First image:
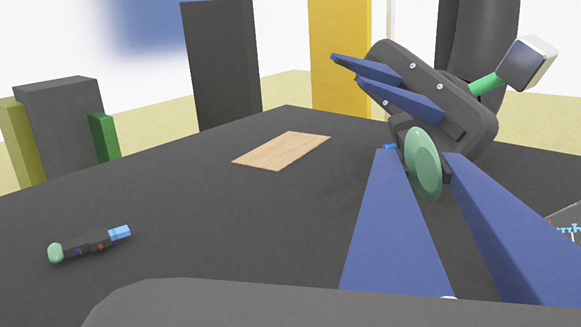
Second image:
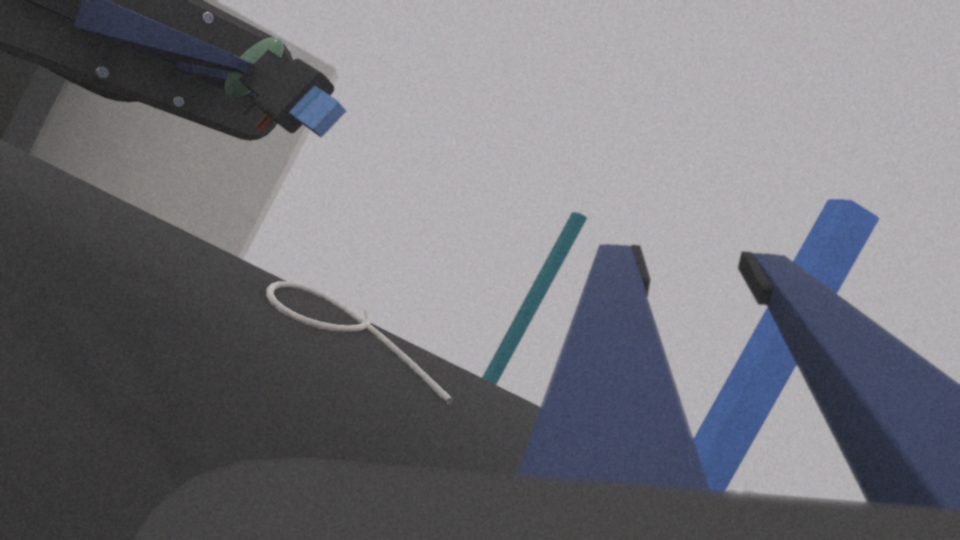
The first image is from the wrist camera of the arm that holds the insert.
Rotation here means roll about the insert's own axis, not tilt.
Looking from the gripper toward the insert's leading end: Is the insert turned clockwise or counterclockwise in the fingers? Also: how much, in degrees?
21 degrees counterclockwise
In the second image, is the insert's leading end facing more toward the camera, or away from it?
Toward
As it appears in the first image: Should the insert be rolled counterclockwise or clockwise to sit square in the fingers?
Clockwise
